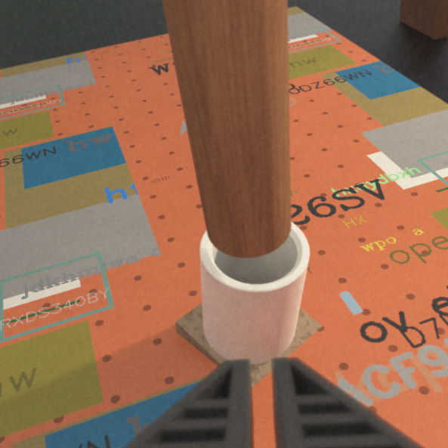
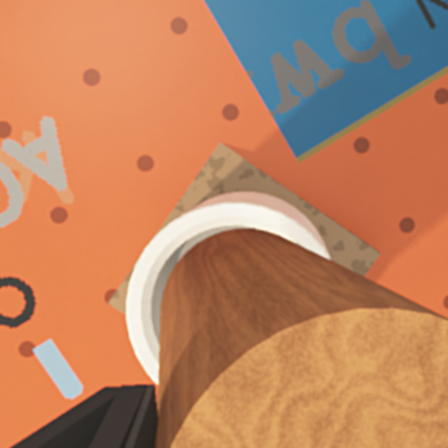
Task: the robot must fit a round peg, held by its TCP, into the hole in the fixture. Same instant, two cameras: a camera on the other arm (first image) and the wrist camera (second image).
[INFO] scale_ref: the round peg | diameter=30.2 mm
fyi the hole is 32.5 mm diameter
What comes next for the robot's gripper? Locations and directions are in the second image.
Tilt the round peg's rear end 6.3 deg left, pivoting on its tip. Shift the round peg 2.5 mm left and 1.6 mm down in the image. Then push it straight in.
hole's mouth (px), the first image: (254, 247)
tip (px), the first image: (248, 225)
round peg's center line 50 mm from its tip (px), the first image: (236, 103)
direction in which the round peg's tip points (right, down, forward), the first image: [0.07, 0.63, 0.77]
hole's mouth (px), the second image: (234, 310)
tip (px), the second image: (245, 311)
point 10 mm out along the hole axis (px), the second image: (232, 318)
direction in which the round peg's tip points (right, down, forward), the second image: [-0.15, -0.02, 0.99]
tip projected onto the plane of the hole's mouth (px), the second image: (247, 301)
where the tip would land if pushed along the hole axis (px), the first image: (247, 249)
